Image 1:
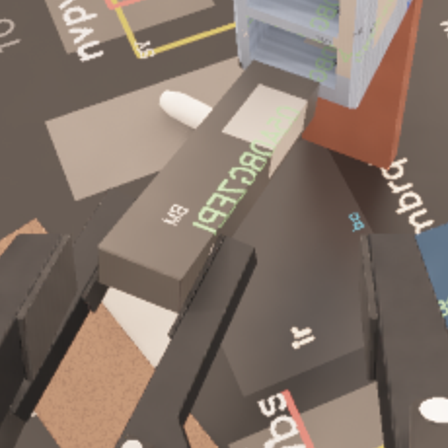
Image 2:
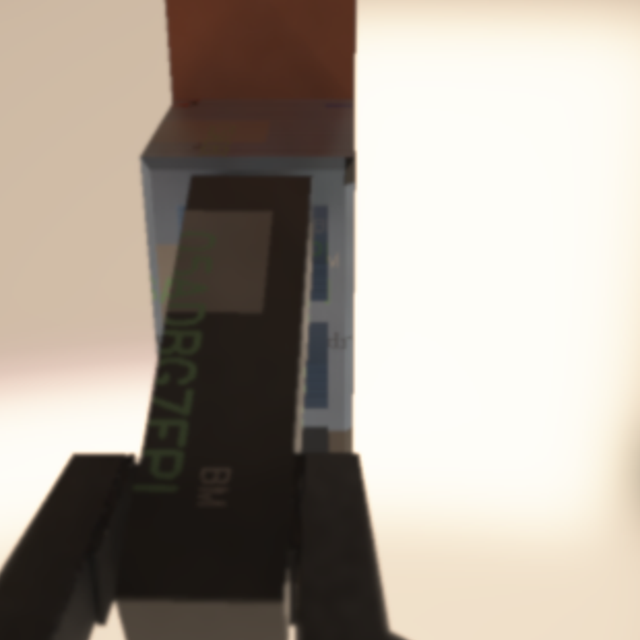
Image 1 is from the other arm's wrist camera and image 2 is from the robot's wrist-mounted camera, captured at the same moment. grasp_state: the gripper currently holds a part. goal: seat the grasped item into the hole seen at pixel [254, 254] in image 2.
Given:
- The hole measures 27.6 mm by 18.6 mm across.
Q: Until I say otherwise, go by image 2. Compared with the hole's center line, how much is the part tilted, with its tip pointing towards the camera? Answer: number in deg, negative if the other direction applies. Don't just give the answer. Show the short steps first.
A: If it were straight, the part would be seen about 17° from end-on
It's seen about 36° from end-on
Its back end leans 36 - 17 = 19° further from the camera, so its tip points nearer to the camera
Final answer: 19
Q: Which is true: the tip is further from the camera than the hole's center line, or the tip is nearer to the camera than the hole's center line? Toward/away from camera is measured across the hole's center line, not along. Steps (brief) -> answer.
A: Image 2: tip at [253, 203], hole at [254, 254]
Image 1: tip at [284, 87], hole at [292, 53]
Let g be the gap along the axis, d the offset away from image 2's camera, and s the offset to the right in image 2
s ≈ -2.0 mm
In image 2 it looks -8.9 mm out along the axis: 0.33 g + 0.94 d + 0.01 s = -8.9
In image 1 it looks 9.6 mm out along the axis: 0.82 g - 0.57 d + 0.05 s = 9.6
Solving: g = 4.2 mm, d = -10.9 mm
Final answer: Nearer
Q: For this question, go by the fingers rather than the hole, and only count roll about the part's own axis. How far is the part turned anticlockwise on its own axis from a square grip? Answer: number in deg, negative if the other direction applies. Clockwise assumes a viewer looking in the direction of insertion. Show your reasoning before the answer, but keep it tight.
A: Across its tip, its midline runs from [194, 202] to [313, 203]
Square in the fingers, that would run from [194, 202] to [313, 203]
So it's rolled about 0°
Final answer: 0
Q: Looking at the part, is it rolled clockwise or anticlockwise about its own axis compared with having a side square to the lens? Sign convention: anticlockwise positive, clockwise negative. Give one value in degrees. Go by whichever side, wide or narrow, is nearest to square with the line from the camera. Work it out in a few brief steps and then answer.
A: Across its tip, its midline runs from [194, 202] to [313, 203]
Square to the camera, that would run from [194, 194] to [312, 211]
So it's rolled about 9° anticlockwise
Final answer: 9
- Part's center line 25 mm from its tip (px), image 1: [250, 132]
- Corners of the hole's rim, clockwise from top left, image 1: [247, 16], [337, 48], [335, 89], [250, 58]
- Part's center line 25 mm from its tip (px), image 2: [242, 294]
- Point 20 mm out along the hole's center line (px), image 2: [246, 293]
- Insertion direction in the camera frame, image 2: [0.01, -0.50, 0.87]
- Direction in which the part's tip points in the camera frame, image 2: [0.03, -0.76, 0.65]
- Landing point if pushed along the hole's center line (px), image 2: [255, 196]
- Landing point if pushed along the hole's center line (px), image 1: [290, 77]
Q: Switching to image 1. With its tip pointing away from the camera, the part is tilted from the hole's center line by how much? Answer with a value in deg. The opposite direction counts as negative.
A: 19
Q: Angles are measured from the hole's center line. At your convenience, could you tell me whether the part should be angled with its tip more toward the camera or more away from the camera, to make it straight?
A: Toward
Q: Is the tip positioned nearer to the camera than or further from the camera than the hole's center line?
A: Further
